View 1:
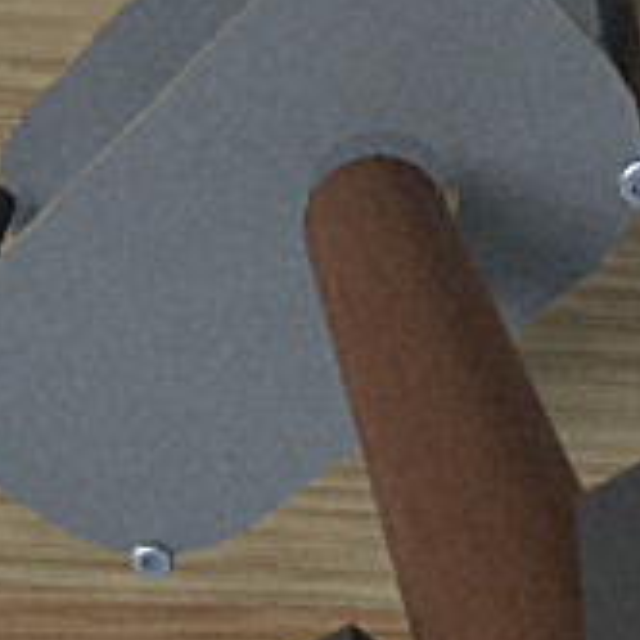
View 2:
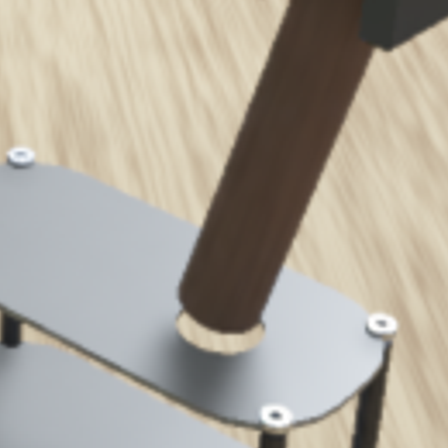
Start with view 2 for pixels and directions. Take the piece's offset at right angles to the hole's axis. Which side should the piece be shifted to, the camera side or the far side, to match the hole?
The camera side, 0.7 mm.
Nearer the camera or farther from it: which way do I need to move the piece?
Nearer the camera.
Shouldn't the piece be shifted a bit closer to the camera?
Yes
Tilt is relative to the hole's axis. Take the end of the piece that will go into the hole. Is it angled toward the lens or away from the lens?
Away from the lens
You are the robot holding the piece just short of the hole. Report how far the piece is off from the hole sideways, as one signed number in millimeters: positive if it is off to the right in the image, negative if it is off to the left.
-1.0 mm
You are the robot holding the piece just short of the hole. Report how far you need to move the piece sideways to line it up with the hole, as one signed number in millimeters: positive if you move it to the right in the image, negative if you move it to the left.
+1.0 mm
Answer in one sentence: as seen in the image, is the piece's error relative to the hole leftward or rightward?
Its error is leftward.
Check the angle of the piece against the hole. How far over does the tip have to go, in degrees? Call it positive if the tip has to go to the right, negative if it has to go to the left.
+12°
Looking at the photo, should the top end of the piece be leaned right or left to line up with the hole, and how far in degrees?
Left, 12°
